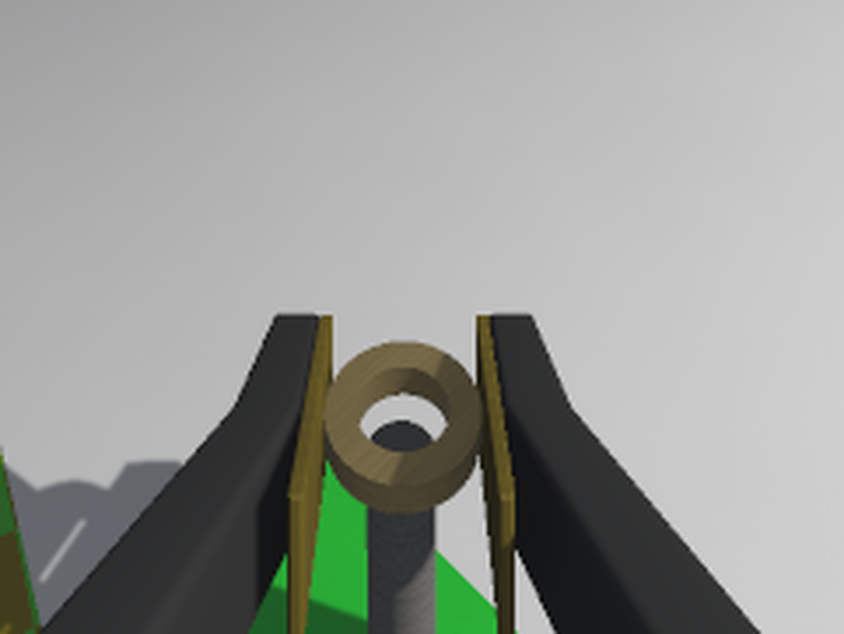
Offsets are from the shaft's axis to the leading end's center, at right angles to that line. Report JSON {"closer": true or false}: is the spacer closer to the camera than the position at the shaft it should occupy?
{"closer": false}
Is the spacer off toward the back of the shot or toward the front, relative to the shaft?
Toward the back
